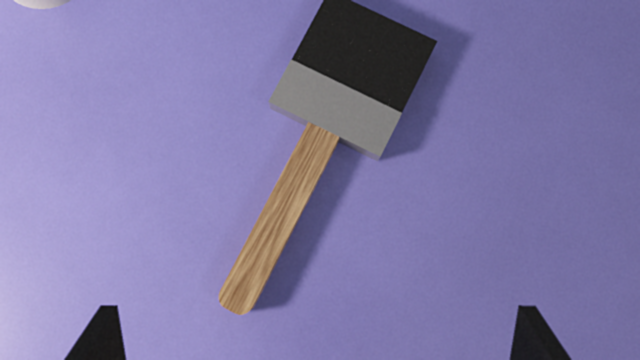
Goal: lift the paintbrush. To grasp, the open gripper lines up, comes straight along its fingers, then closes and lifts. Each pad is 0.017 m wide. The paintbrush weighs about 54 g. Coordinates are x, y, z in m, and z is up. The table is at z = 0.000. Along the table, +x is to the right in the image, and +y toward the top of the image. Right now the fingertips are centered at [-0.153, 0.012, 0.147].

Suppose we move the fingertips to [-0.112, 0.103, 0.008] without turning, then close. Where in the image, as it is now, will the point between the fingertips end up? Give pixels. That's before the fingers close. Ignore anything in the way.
[396, 120]

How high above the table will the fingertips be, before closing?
0.008 m

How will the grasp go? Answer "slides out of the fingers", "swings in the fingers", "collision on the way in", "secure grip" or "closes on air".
collision on the way in
